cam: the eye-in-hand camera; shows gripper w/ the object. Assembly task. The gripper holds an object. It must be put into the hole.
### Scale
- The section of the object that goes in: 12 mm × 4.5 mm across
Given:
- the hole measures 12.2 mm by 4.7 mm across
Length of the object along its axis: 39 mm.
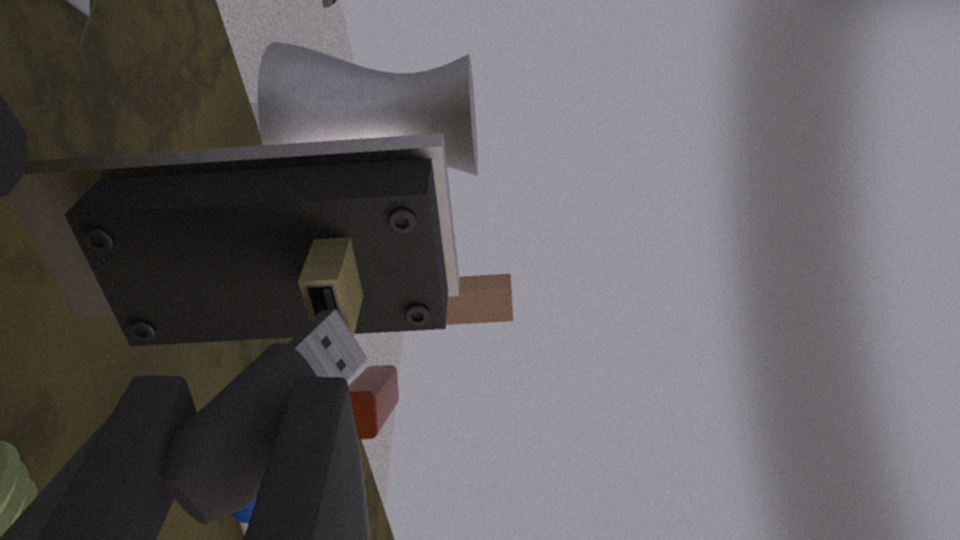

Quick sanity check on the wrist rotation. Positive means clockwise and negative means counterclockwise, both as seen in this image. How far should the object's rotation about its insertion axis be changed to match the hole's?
23°
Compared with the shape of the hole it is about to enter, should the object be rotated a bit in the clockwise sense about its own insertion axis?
Yes
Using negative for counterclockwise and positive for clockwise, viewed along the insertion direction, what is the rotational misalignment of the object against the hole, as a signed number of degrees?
-23°
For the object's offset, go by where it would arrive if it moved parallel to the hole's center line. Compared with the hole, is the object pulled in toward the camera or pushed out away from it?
Pushed out
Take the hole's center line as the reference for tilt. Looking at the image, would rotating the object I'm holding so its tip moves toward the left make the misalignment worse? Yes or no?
No
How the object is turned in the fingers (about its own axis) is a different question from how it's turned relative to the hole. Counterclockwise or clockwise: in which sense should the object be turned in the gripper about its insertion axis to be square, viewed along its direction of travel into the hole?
Clockwise
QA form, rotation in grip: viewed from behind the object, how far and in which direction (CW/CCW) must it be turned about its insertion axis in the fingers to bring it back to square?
29° CW
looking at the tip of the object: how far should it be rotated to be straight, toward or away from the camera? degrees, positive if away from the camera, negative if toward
+14°
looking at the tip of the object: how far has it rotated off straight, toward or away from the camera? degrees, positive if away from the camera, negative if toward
-14°
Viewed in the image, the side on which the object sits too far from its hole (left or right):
Right
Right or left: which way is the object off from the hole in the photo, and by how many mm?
Right, 5 mm
